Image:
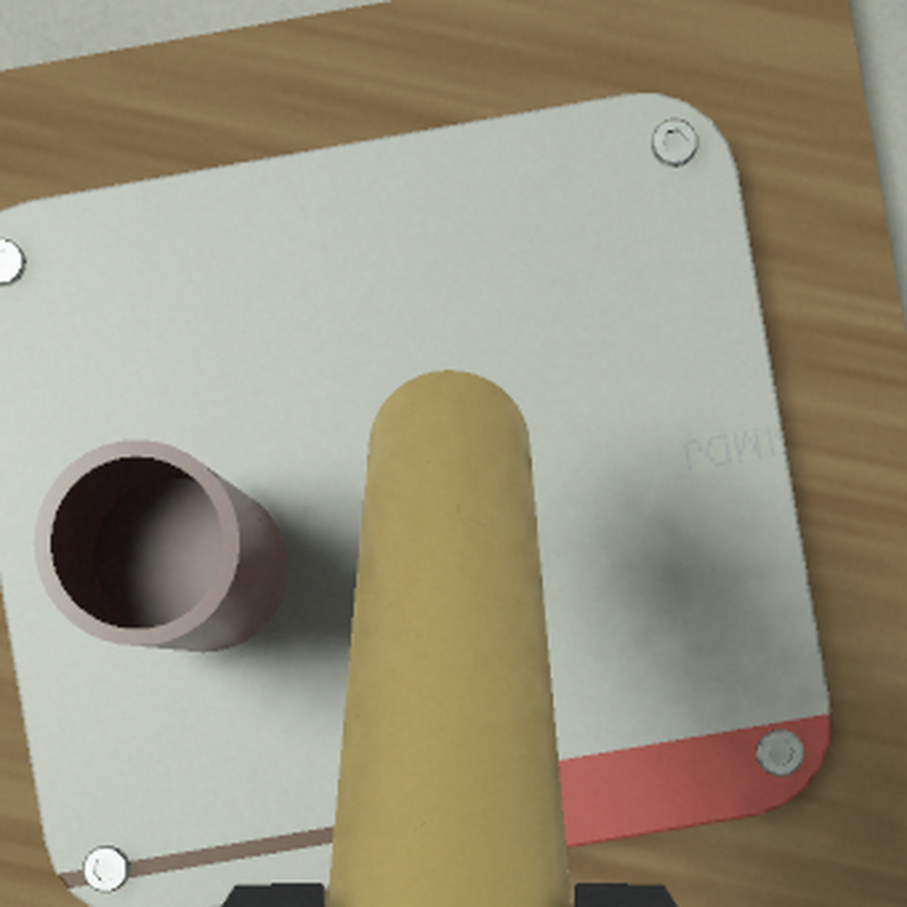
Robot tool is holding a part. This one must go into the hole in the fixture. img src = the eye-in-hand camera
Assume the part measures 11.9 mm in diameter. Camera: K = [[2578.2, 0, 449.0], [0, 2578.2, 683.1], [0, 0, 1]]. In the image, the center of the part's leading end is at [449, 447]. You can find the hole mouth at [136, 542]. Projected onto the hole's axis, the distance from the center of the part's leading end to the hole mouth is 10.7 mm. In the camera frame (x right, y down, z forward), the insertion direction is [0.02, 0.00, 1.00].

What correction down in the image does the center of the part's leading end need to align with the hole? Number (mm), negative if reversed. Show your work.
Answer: Leading end at [449, 447], hole at [136, 542]
Gap along the axis ≈ 10.7 mm
Pushed straight in, it lands at [452, 460]
Its miss has a component of 82.1 px up in the image
Scale that way ≈ 12.86 px/mm
Offset = 82.1 / 12.86 = 6.4 mm
Answer: +6.4
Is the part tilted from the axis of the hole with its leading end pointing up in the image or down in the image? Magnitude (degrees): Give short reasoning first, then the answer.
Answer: Leading end at [449, 447]
50 mm back along its center line: [449, 734]
If it were straight, that would be at [427, 364]
The difference has a component of 366.0 px down in the image
At about 18.21 px/mm, that's 366.0 / 18.21 = 20.1 mm
Its back end leans asin(20.1 / 50) = 24° that way, so its leading end points up in the image
Answer: Up, 24 degrees
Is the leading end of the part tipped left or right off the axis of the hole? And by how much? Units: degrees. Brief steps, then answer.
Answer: Leading end at [449, 447]
50 mm back along its center line: [449, 734]
If it were straight, that would be at [427, 364]
The difference has a component of 19.6 px right
At about 18.2 px/mm, that's 19.6 / 18.2 = 1.1 mm
Its back end leans asin(1.1 / 50) = 1° that way, so its leading end points left
Answer: Left, 1 degree
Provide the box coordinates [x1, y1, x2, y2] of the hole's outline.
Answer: [50, 456, 222, 629]
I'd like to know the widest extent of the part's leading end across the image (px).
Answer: 161 px
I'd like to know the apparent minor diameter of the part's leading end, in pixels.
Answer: 152 px
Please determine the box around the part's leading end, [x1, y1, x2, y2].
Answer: [369, 370, 529, 523]
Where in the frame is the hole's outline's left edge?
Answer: [50, 543]
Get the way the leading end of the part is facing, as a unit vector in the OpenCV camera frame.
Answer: [0.00, -0.40, 0.92]
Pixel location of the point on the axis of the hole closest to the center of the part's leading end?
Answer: [115, 535]
